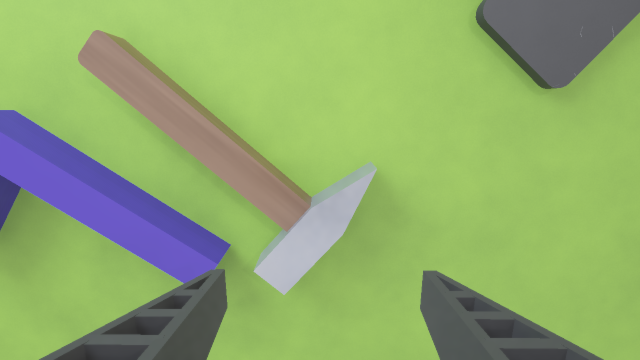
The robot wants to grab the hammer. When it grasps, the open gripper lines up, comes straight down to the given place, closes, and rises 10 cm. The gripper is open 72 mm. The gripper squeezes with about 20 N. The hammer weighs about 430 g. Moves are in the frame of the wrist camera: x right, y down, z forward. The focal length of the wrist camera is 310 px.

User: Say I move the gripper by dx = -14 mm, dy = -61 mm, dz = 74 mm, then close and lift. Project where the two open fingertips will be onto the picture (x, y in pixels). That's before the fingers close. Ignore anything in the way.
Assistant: (240, 145) and (359, 145)

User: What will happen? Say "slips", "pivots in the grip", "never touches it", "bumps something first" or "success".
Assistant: bumps something first
